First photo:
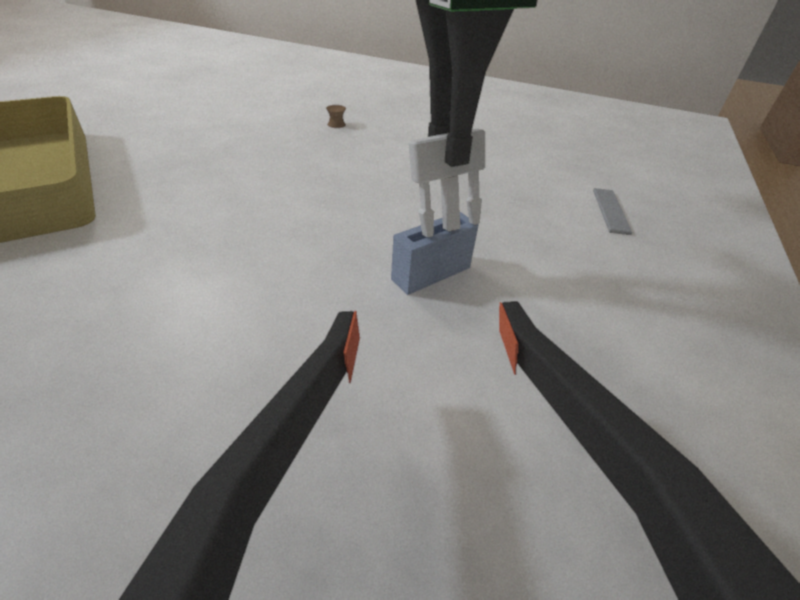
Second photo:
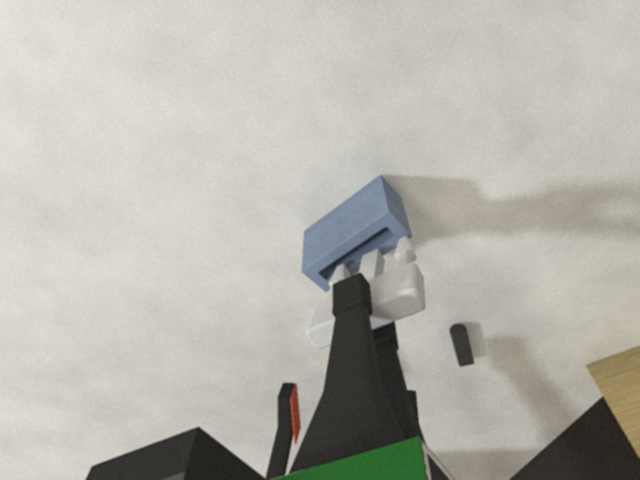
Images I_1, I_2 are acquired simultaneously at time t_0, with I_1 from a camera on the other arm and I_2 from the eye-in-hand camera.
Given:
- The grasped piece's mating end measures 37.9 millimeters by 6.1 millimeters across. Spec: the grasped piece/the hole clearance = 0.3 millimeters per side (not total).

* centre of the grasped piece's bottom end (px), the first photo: x=451, y=228
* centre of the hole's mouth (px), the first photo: x=437, y=229
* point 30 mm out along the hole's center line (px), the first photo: x=443, y=180
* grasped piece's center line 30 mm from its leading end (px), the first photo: x=449, y=174
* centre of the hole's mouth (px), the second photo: x=355, y=254
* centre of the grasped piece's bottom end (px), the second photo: x=373, y=257
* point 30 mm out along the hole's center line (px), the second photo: x=359, y=303
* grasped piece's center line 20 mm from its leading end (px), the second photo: x=370, y=278
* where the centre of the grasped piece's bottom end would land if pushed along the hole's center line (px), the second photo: x=373, y=255
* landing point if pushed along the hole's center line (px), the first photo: x=451, y=231
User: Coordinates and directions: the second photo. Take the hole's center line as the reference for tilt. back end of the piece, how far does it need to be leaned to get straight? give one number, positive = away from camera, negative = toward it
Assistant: +15°
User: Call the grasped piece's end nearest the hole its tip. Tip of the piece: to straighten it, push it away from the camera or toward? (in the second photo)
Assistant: Toward
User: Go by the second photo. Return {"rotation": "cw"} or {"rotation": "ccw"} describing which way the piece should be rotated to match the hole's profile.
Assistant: {"rotation": "ccw"}
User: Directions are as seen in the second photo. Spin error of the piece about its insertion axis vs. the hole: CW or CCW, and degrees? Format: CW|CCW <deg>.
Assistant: CW 10
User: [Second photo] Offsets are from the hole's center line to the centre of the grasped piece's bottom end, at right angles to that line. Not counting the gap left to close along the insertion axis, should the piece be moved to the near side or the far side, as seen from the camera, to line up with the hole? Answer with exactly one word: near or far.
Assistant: near
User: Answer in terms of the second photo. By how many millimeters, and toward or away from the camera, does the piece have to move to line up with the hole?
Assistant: 1 mm toward the camera.
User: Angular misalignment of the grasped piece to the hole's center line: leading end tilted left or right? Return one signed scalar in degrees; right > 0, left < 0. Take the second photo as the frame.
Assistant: 8
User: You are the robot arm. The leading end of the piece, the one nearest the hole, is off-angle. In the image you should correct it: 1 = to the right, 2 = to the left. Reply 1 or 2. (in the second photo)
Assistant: 2
